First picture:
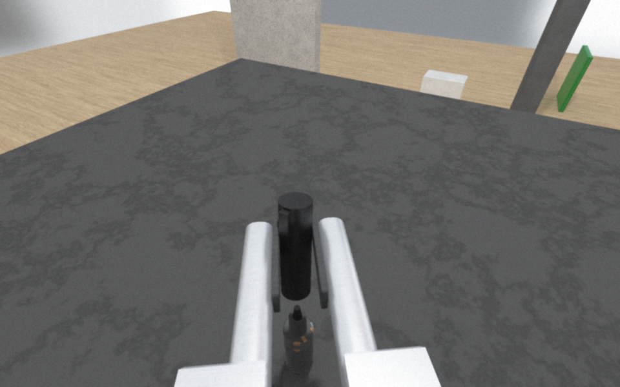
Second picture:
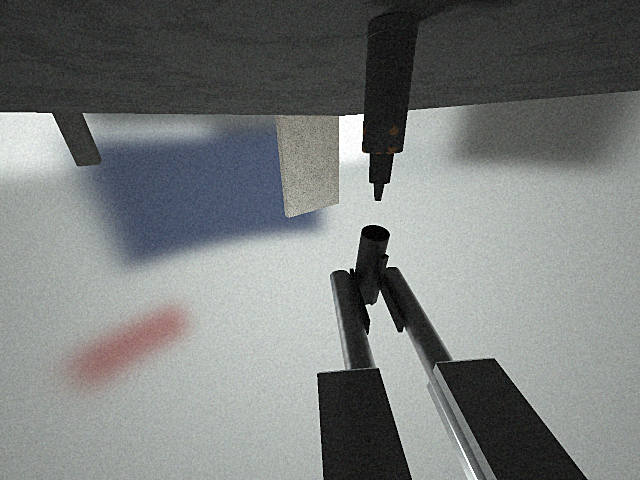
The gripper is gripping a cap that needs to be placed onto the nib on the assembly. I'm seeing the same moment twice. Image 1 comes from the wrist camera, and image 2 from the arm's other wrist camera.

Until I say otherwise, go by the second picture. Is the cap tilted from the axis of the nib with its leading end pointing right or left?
right
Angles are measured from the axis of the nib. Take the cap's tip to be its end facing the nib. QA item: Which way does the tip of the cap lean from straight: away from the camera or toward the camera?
The tip leans 10° toward the camera.
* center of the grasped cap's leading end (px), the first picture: [295, 289]
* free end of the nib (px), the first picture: [297, 307]
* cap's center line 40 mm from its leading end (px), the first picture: [295, 219]
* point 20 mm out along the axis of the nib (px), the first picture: [296, 284]
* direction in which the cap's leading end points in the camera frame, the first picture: [-0.02, 0.88, 0.47]
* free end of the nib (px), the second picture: [377, 200]
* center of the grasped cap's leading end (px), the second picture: [375, 232]
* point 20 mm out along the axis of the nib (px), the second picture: [374, 238]
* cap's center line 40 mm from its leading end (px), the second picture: [364, 286]
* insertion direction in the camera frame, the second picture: [-0.03, -0.90, -0.44]
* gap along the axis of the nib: 16.5 mm
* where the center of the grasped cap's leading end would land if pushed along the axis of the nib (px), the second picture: [378, 200]
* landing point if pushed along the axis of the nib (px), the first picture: [296, 308]
